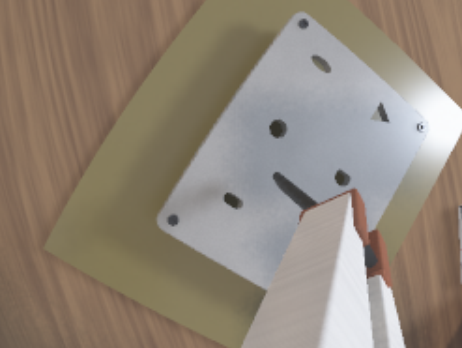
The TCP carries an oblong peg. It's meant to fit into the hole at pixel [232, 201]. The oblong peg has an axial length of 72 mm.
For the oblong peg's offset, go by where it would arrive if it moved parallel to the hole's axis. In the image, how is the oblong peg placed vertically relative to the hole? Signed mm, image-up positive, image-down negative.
+10.5 mm

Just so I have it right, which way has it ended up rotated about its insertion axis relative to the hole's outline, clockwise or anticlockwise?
Clockwise

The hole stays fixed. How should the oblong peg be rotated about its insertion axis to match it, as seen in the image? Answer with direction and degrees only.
counterclockwise 22 degrees

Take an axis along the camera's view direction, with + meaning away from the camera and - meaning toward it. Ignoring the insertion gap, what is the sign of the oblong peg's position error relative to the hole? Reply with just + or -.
+

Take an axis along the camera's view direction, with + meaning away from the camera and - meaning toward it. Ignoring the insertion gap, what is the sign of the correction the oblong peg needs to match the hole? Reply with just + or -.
-

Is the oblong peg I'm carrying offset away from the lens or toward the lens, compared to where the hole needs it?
It's offset away from the lens.

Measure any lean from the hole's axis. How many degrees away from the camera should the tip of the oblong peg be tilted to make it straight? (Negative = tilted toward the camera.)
-2°

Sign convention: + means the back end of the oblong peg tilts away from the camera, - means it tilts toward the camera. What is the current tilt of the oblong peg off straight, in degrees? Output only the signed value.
-2

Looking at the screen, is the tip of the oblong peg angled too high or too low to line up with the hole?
Too high

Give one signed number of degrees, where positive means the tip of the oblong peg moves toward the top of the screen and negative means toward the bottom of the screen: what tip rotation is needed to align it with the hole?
-13

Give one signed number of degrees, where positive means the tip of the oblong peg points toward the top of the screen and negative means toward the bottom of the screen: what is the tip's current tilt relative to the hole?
13
